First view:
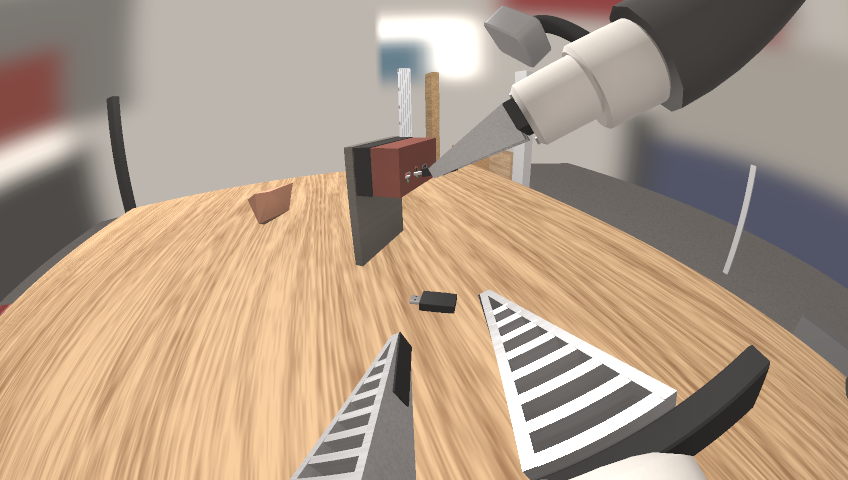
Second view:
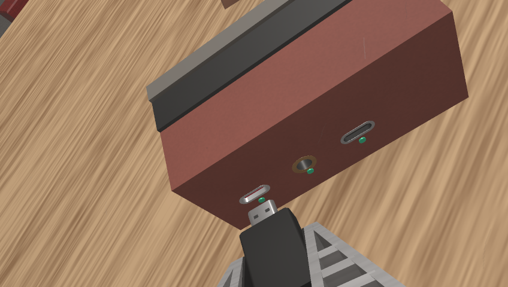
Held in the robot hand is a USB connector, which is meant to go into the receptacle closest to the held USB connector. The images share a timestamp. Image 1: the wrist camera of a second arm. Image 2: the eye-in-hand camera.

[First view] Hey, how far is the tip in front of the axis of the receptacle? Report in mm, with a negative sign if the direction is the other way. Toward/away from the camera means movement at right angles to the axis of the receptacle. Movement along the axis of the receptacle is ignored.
-0.6
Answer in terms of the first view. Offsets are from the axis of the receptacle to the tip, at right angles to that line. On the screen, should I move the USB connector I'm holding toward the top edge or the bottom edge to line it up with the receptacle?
bottom
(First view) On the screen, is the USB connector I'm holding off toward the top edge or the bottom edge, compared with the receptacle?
top
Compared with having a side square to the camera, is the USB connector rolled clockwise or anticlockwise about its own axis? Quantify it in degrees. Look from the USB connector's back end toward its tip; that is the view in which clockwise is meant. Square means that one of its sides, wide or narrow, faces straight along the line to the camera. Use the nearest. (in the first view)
Hard to tell from this view: somewhere between 7 deg clockwise and 33 deg anticlockwise. A closer look or another angle would help.
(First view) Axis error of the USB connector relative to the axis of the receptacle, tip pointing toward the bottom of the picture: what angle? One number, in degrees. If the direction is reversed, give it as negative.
13
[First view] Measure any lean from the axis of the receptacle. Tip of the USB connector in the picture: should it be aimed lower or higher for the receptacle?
higher
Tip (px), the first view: (415, 173)
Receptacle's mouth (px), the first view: (407, 175)
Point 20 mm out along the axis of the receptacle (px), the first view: (434, 176)
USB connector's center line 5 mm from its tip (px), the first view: (422, 172)
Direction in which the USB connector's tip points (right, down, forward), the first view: [-0.94, 0.10, 0.34]
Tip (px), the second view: (260, 207)
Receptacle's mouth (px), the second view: (254, 194)
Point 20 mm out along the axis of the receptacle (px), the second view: (276, 255)
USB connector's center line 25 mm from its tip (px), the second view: (287, 282)
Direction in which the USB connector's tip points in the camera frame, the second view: [-0.24, -0.57, 0.79]
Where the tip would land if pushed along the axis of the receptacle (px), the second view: (254, 191)
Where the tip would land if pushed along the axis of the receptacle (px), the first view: (408, 173)
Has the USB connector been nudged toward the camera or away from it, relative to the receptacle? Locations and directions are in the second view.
Toward it
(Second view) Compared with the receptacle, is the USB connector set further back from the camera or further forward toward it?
Further forward
